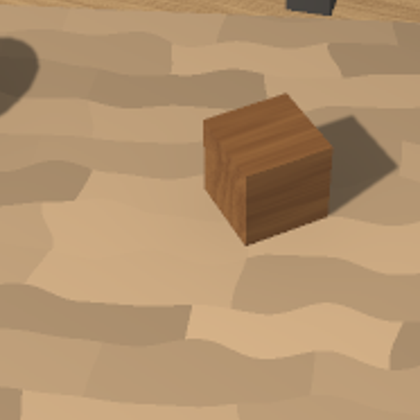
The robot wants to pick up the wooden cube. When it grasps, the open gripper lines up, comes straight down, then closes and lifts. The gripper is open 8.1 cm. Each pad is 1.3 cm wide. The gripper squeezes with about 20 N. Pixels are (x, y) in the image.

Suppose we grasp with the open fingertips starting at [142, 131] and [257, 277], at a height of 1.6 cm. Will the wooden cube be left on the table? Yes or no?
Yes
